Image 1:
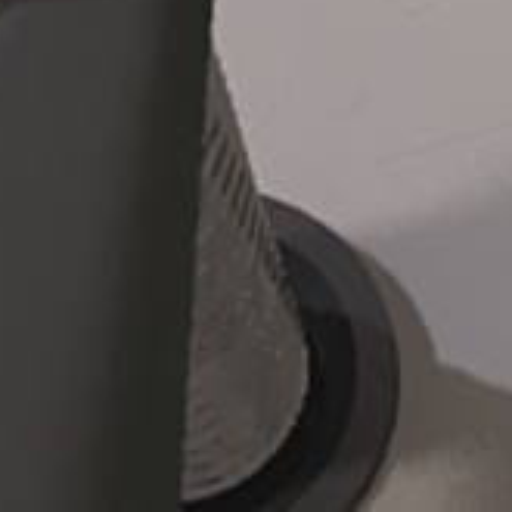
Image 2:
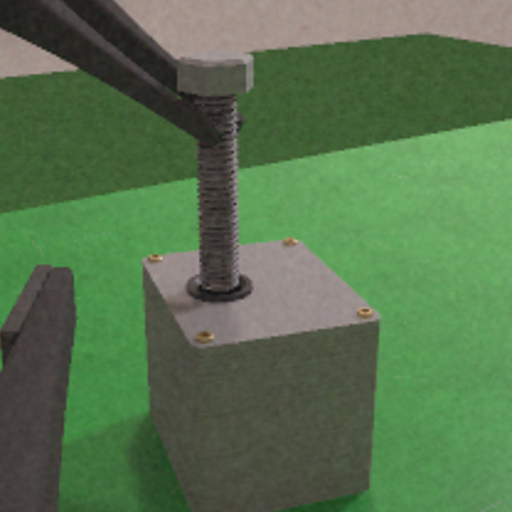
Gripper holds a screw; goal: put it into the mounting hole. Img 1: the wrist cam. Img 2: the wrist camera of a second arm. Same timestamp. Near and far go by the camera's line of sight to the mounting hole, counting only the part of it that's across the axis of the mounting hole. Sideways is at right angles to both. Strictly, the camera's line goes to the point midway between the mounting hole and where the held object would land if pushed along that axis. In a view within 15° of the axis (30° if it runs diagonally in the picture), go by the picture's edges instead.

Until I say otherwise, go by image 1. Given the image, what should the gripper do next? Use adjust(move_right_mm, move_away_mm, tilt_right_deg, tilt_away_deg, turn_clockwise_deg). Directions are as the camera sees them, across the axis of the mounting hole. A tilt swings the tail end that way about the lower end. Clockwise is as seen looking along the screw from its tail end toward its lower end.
adjust(-0.1, 0.0, 0, 0, 0)
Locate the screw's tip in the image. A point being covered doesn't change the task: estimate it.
[183, 381]
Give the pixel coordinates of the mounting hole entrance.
[182, 382]
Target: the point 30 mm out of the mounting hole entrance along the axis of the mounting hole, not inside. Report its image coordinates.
[88, 163]
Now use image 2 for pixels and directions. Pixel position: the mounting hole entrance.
[219, 283]
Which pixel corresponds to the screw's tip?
[219, 283]
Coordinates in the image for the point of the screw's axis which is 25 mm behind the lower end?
[218, 223]
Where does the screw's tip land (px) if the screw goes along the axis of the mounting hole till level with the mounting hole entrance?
[219, 283]
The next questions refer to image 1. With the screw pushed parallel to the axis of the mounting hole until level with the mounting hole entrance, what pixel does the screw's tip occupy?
[183, 382]
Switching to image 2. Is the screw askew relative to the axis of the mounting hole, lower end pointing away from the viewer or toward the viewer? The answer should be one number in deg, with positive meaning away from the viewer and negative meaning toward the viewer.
0
